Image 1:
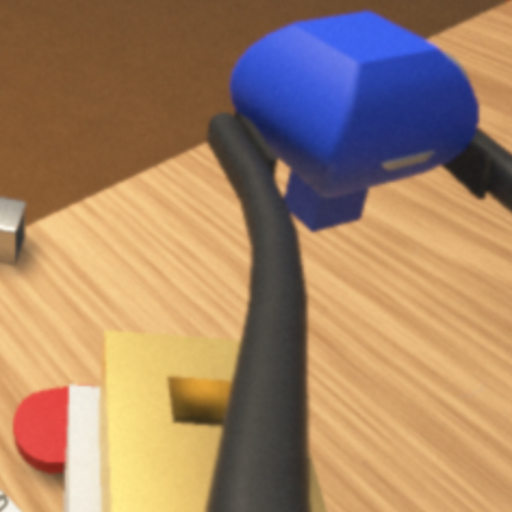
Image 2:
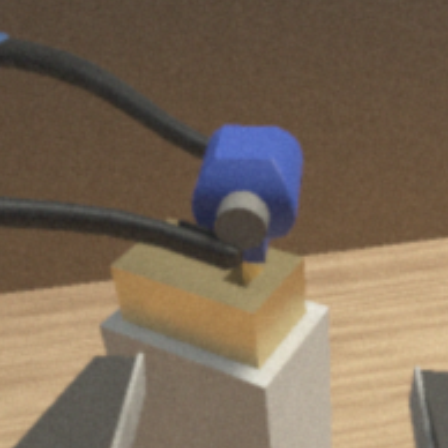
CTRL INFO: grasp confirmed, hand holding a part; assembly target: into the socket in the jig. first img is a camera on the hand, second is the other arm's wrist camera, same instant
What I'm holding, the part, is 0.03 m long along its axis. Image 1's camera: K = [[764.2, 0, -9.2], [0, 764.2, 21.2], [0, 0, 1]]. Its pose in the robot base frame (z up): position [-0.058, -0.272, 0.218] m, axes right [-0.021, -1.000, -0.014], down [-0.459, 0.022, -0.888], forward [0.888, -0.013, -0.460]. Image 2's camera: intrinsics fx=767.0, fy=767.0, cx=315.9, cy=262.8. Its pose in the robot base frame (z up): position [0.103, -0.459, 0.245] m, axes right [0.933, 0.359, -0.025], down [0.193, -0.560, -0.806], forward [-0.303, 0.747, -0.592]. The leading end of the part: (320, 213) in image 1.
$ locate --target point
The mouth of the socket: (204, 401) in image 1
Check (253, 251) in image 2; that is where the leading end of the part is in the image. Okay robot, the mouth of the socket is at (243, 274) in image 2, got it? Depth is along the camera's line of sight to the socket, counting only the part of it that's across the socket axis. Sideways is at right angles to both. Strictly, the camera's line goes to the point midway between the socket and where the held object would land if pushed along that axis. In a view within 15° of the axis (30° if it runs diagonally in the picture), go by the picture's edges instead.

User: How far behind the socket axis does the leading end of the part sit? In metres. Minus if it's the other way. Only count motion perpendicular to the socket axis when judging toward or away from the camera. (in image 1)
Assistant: 0.0209
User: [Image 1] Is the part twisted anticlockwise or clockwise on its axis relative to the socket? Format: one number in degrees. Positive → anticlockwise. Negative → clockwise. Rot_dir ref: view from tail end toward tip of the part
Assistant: 25
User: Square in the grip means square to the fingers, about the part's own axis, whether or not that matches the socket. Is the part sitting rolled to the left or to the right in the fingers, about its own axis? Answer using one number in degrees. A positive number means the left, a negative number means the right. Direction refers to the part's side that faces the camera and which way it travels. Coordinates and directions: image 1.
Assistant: -20
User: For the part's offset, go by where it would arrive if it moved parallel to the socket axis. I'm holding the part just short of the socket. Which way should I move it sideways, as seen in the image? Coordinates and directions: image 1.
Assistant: Left.
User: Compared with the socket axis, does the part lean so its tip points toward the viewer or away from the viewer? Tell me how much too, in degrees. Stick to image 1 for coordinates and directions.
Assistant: 3° toward
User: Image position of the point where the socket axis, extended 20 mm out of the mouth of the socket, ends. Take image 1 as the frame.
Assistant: (221, 306)
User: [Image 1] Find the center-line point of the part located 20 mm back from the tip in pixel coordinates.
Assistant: (348, 100)
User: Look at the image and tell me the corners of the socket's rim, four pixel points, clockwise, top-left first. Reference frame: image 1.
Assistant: (167, 375), (235, 381), (245, 428), (172, 422)
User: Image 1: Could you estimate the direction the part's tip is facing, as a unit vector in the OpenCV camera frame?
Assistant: [-0.01, 0.91, 0.42]
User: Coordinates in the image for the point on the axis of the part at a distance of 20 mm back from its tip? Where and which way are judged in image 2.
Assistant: (249, 181)
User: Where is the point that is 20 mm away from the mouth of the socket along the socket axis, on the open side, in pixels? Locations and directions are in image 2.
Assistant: (237, 215)
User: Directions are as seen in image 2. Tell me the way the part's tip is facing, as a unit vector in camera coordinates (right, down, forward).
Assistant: [-0.01, 0.78, 0.63]
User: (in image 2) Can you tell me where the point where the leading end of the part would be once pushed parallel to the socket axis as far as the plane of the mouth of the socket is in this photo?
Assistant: (260, 325)
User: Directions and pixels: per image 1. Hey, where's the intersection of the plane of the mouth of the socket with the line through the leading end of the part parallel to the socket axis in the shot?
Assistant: (294, 323)
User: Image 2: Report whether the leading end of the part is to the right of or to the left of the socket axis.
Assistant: right
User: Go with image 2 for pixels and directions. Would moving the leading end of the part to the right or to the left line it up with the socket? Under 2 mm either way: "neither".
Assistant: left
